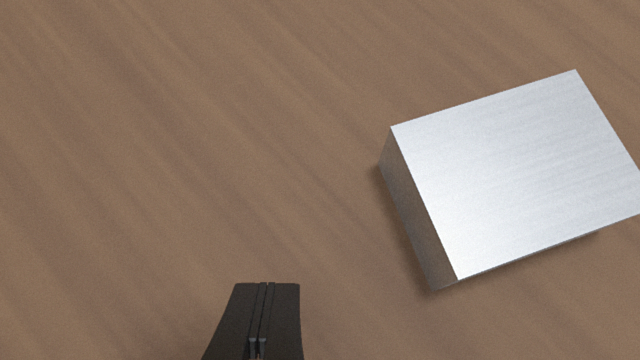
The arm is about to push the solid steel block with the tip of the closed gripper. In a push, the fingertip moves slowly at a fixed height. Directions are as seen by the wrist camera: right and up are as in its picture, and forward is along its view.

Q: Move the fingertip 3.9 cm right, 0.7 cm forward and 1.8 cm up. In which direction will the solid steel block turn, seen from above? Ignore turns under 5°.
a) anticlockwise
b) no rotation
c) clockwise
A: b

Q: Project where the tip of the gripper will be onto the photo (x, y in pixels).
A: [436, 207]
